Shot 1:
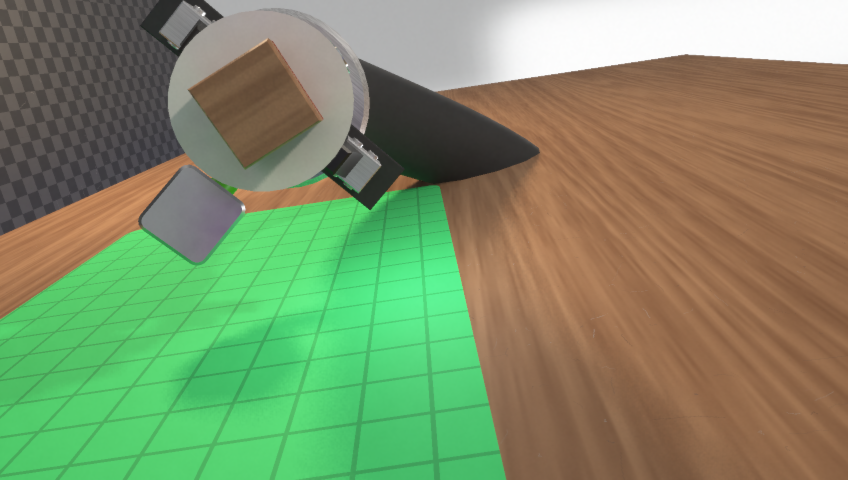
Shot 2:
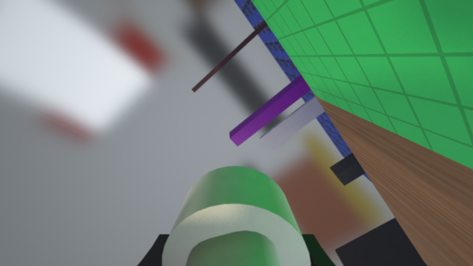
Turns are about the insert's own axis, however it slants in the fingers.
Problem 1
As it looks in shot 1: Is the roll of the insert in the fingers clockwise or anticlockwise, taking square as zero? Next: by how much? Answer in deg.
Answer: 18° clockwise
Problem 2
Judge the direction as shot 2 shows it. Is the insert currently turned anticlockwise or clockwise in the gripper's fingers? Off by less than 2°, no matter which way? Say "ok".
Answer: anticlockwise
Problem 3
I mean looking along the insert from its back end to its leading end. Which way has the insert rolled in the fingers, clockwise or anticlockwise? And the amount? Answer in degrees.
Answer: 18° anticlockwise
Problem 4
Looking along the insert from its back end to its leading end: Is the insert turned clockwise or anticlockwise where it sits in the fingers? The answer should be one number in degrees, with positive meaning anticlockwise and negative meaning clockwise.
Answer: +18
